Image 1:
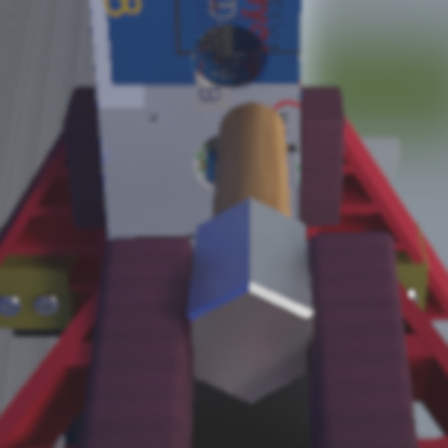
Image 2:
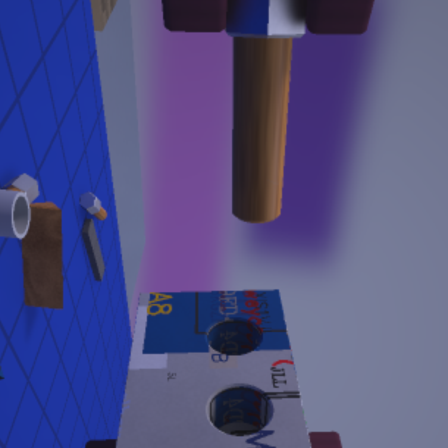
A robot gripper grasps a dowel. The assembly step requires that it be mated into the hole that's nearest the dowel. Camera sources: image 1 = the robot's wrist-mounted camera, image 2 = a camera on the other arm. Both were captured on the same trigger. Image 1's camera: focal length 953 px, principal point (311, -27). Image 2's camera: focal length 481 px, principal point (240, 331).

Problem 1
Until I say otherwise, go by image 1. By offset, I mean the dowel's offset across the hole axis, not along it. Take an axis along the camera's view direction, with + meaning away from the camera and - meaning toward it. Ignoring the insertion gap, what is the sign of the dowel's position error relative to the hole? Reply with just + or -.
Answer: -

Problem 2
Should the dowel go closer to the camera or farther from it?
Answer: Farther

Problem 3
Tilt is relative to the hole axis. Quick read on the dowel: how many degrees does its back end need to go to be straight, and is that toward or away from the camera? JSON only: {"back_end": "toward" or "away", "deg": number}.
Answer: {"back_end": "away", "deg": 5.9}

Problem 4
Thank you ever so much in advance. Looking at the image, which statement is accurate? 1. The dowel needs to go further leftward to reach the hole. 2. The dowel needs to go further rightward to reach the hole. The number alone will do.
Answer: 1
